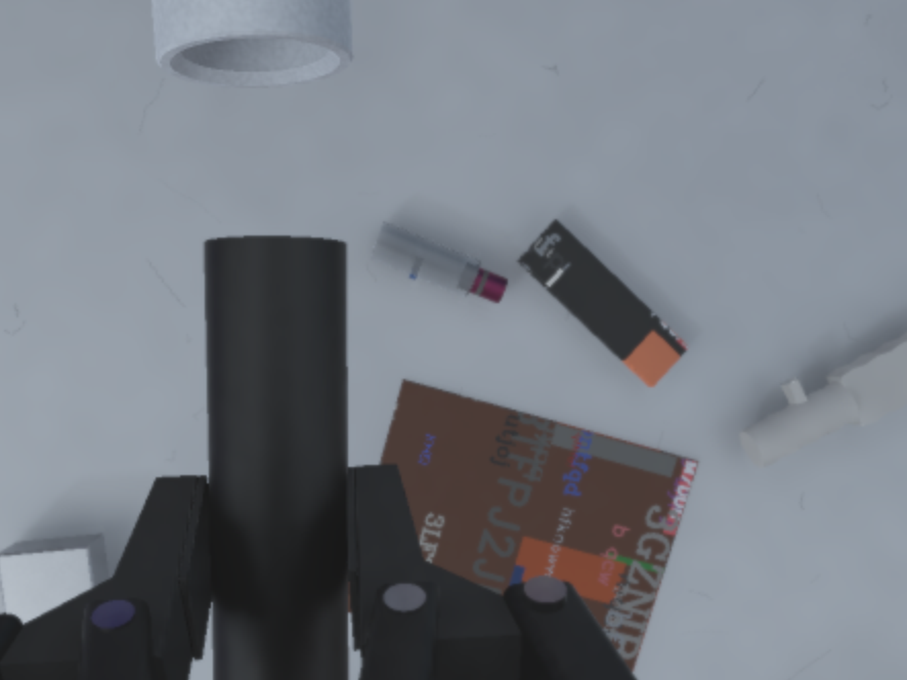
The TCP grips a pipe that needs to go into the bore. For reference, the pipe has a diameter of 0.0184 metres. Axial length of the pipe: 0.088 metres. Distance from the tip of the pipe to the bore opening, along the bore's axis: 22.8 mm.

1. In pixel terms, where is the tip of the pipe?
x=275, y=243
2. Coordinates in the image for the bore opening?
x=255, y=63
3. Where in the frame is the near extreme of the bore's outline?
x=254, y=41
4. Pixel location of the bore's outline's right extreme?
x=328, y=62
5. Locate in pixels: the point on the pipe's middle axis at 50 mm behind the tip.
x=280, y=619
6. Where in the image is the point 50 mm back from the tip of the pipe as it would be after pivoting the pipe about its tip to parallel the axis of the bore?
x=297, y=619
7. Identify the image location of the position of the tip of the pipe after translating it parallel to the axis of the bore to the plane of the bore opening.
x=265, y=59
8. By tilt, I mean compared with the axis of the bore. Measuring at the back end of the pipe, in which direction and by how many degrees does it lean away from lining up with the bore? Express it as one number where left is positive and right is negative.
+3°
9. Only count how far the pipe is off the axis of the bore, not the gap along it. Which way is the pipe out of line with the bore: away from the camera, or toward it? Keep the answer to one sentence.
It is out of line toward the camera.
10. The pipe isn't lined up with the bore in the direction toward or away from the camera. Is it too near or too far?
Too near
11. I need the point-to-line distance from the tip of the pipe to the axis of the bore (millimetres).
2.3 mm
